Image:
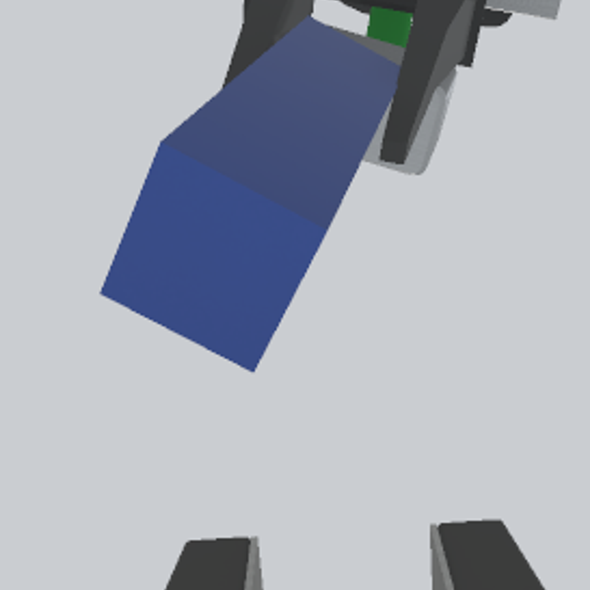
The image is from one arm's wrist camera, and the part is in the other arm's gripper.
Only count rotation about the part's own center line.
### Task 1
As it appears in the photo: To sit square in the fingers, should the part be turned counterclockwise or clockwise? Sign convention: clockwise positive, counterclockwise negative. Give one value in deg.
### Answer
-18

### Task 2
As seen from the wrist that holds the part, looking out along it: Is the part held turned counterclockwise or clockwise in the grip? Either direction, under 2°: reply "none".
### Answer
Counterclockwise

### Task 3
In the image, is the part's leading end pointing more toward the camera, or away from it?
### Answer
Toward
